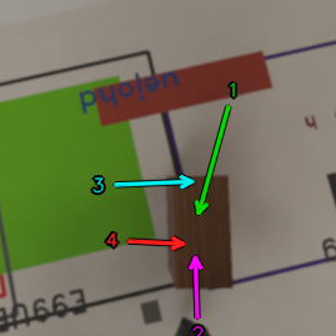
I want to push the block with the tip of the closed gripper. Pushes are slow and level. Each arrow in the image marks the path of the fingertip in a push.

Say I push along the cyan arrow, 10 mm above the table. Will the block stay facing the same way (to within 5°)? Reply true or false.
false
